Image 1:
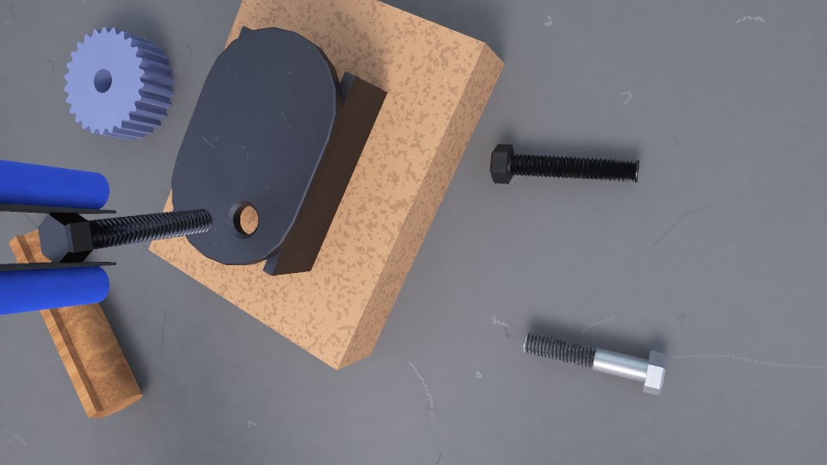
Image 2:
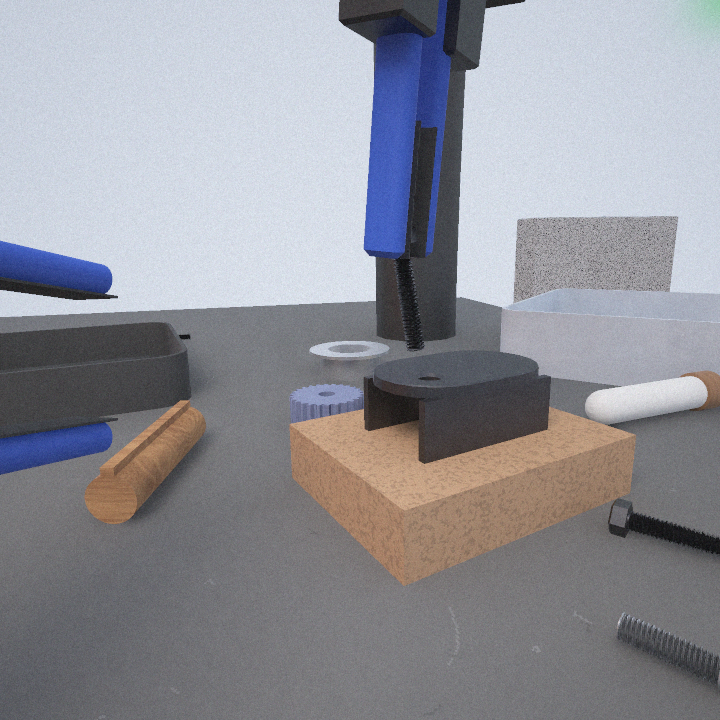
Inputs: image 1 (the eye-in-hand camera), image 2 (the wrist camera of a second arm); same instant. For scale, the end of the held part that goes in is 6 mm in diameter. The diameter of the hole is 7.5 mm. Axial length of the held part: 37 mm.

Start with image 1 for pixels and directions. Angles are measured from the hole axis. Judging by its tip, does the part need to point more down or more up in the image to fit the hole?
down
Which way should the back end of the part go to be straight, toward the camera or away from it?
Toward the camera, by 6°.
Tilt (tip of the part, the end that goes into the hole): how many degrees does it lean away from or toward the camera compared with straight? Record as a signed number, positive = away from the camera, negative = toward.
-6°
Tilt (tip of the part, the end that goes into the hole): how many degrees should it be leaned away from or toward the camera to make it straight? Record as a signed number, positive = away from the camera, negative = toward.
6°
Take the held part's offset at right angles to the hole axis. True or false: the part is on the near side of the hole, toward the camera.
False
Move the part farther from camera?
No
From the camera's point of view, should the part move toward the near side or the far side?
Toward the near side.
